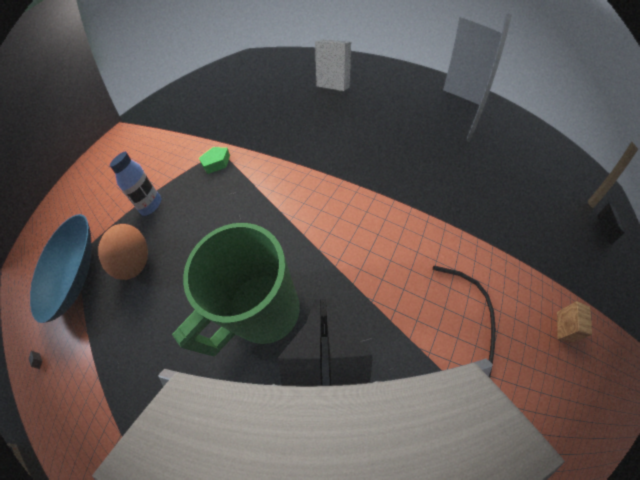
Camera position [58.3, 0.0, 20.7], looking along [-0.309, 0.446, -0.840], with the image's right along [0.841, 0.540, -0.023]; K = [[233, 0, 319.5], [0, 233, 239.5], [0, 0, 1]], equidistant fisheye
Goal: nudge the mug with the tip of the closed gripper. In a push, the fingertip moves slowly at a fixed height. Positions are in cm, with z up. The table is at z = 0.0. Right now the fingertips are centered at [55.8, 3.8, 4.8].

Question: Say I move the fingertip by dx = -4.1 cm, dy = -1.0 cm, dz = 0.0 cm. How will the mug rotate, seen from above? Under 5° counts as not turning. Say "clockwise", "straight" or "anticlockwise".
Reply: anticlockwise
